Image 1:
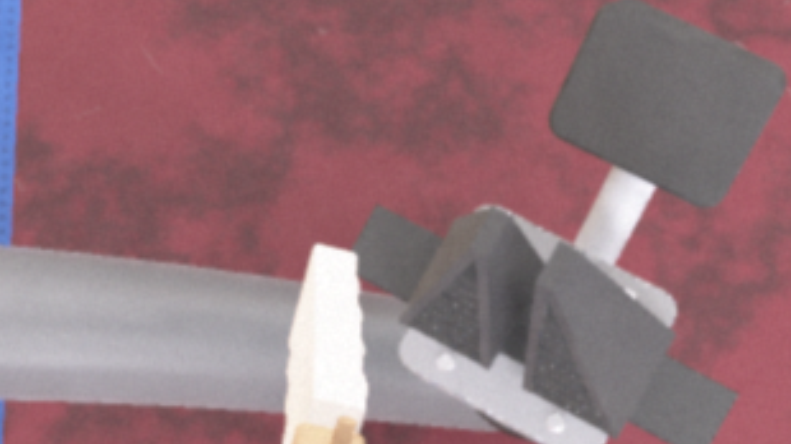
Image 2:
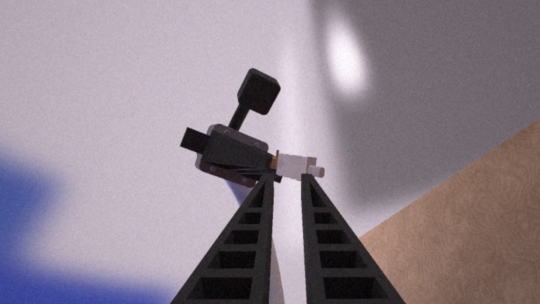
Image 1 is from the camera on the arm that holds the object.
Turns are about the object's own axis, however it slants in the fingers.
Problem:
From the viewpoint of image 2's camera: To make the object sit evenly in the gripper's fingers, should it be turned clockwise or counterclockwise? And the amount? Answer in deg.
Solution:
Clockwise, 14°

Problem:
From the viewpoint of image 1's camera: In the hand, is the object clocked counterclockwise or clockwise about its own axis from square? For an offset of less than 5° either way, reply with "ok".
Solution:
Clockwise

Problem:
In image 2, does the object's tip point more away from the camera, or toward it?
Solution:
Toward

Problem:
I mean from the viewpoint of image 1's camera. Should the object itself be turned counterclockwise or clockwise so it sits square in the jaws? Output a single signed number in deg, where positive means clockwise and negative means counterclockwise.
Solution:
-14
